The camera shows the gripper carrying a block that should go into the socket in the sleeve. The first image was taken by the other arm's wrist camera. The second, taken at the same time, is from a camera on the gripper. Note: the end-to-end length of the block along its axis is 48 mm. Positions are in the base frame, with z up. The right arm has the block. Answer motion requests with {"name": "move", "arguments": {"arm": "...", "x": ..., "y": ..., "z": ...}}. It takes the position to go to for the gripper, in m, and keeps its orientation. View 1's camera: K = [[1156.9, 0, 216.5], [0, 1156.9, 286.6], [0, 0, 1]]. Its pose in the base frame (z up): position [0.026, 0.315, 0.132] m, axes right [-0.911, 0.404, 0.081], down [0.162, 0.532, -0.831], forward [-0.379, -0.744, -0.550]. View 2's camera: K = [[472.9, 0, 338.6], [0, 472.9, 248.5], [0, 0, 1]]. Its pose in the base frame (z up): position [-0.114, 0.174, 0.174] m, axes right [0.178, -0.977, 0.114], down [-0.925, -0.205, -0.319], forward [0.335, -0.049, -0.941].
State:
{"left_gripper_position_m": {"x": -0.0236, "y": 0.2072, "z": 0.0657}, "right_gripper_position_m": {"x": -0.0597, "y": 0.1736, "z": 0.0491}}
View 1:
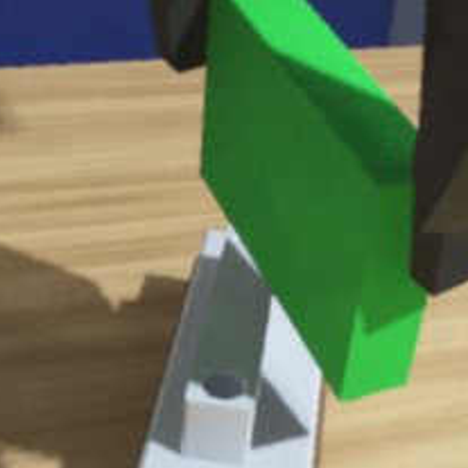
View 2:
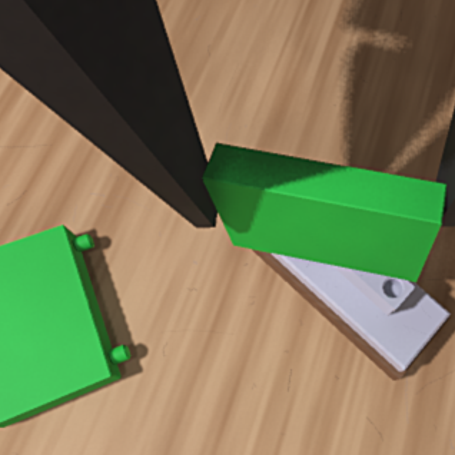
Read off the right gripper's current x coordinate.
-0.0597 m

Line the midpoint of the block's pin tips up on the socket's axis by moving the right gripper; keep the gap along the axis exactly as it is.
{"name": "move", "arguments": {"arm": "right", "x": -0.0529, "y": 0.1686, "z": 0.0491}}
